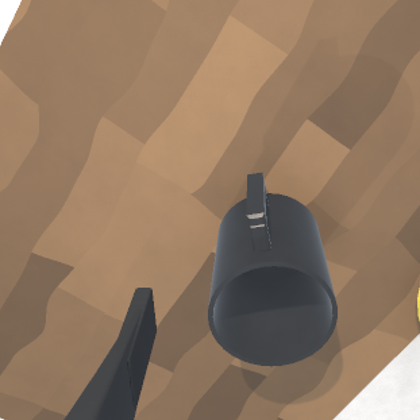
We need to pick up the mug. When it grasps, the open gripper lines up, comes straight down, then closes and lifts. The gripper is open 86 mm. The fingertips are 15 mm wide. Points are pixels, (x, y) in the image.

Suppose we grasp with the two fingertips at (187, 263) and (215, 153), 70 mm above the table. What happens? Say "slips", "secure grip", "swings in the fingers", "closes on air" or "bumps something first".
closes on air
